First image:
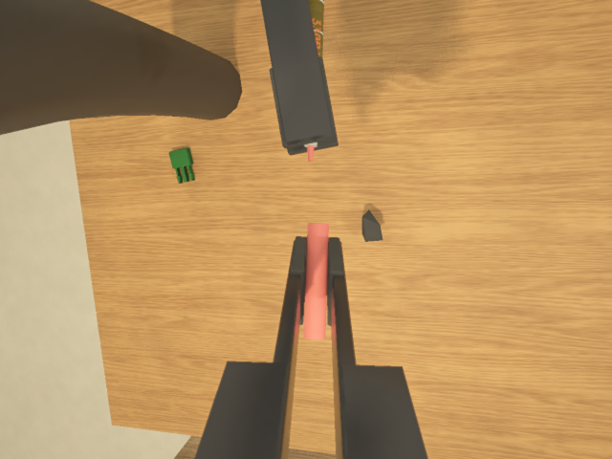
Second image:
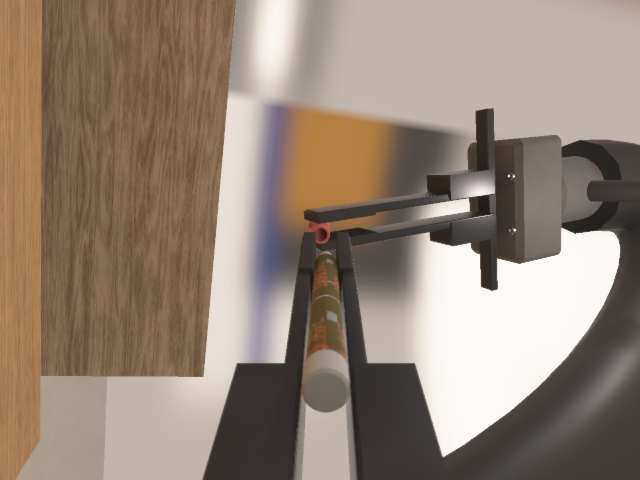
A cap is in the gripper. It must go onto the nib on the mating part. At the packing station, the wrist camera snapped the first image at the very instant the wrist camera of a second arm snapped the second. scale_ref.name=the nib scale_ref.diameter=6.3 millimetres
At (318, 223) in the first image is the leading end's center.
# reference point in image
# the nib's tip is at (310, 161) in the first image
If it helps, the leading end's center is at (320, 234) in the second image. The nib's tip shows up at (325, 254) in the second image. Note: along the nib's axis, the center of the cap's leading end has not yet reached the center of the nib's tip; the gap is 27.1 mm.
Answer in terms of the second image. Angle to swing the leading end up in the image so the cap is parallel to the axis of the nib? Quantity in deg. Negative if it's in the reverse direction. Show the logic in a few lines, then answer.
Leading end at (320, 234)
30 mm back along its center line: (321, 225)
If it were straight, that would be at (321, 225)
The difference has a component of 0.3 px down in the image
At about 1.7 px/mm, that's 0.3 / 1.7 = 0.2 mm
Its back end leans asin(0.2 / 30) = 0° that way
=> 0
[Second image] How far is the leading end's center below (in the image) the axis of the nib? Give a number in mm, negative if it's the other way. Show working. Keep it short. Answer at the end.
Leading end at (320, 234), nib at (325, 254)
Gap along the axis ≈ 27.1 mm
Pushed straight on, it lands at (320, 245)
Its miss has a component of 8.6 px up in the image
Scale that way ≈ 2.18 px/mm
Offset = 8.6 / 2.18 = 3.9 mm
=> -3.9
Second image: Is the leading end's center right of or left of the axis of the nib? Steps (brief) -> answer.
Leading end at (320, 234), nib at (325, 254)
Gap along the axis ≈ 27.1 mm
Pushed straight on, it lands at (320, 245)
Its miss has a component of 5.9 px left
Scale that way ≈ 2.23 px/mm
Offset = 5.9 / 2.23 = 2.6 mm
=> left
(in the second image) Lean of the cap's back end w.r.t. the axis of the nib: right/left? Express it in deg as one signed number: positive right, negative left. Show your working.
Leading end at (320, 234)
30 mm back along its center line: (321, 225)
If it were straight, that would be at (321, 225)
The difference has a component of 0.2 px left
At about 1.72 px/mm, that's 0.2 / 1.72 = 0.1 mm
Its back end leans asin(0.1 / 30) = 0° that way
=> 0
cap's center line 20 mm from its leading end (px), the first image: (316, 268)
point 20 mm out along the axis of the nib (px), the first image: (309, 206)
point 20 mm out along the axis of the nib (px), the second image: (325, 245)
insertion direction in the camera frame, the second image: [0.00, 0.18, -0.98]
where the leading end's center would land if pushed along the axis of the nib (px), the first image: (319, 162)
